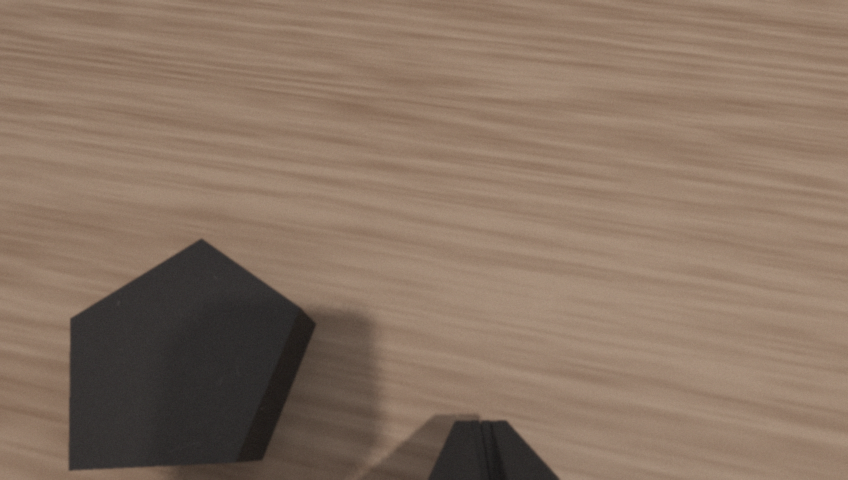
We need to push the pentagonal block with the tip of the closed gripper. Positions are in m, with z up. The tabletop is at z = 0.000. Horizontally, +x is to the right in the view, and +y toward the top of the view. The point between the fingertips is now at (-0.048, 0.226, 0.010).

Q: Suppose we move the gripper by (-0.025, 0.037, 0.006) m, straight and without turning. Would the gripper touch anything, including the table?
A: No.
